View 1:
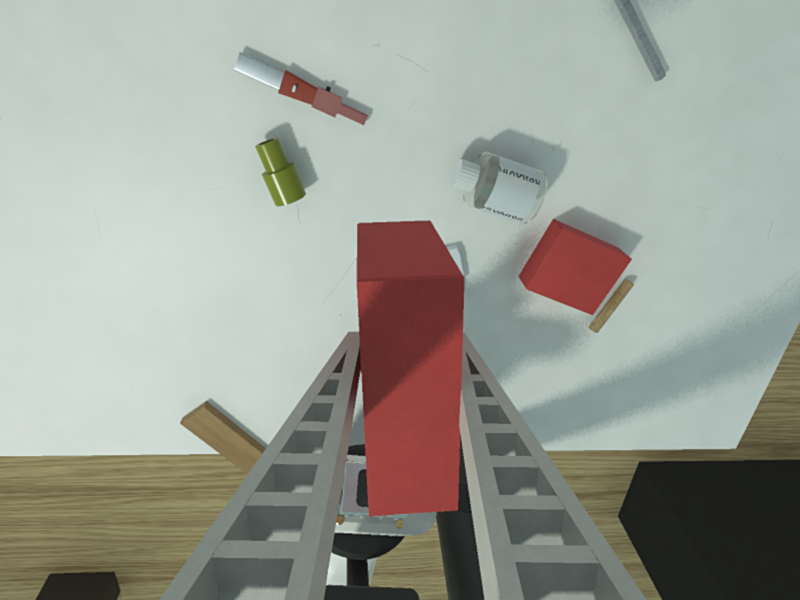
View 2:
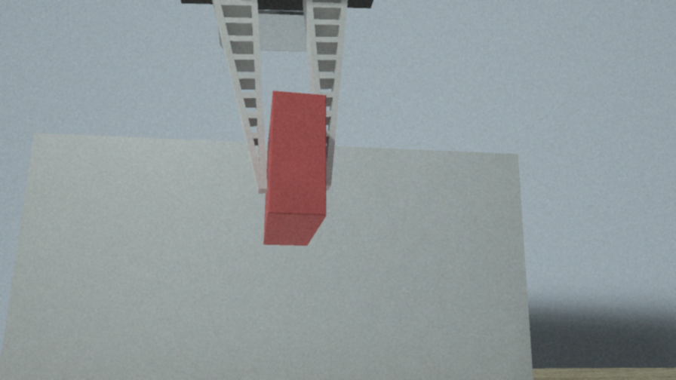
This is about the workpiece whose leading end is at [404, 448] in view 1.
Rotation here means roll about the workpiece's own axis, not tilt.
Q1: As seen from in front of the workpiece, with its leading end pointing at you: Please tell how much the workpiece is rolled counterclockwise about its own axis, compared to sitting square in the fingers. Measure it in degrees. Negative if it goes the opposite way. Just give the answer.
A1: -5.1
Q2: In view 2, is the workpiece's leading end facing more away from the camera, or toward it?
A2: Toward
